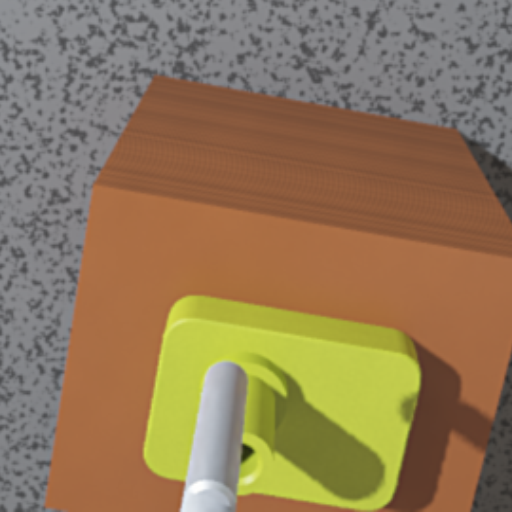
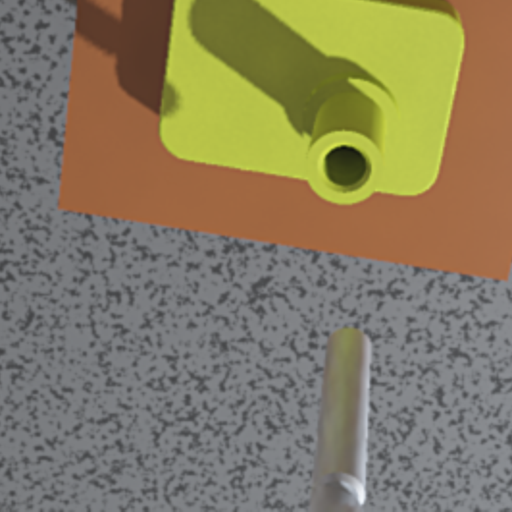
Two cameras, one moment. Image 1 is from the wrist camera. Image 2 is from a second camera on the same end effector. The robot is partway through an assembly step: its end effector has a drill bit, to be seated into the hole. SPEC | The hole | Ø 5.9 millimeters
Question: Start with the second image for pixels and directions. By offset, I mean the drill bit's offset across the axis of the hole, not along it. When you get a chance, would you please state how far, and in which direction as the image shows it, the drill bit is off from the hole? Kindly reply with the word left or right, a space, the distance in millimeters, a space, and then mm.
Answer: right 3.3 mm
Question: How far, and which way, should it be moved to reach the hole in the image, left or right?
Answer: 3.3 mm left
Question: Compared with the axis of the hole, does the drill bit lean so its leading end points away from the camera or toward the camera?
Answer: Toward
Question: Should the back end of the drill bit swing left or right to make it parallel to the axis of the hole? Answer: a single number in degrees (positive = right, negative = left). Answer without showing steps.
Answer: -1
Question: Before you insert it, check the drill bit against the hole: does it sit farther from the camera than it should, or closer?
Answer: Farther
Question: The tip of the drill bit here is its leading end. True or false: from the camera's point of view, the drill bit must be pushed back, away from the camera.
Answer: False
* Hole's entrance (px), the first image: x=238, y=463
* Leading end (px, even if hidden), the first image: x=226, y=379
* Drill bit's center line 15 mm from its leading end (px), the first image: x=217, y=443
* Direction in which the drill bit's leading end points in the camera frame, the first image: [0.01, -0.18, 0.98]
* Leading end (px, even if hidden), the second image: x=348, y=343
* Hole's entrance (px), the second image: x=344, y=167
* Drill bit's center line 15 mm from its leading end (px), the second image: x=342, y=421
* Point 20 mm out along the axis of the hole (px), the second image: x=334, y=236
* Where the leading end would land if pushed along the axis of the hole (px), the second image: x=352, y=300
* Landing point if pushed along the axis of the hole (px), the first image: x=231, y=339
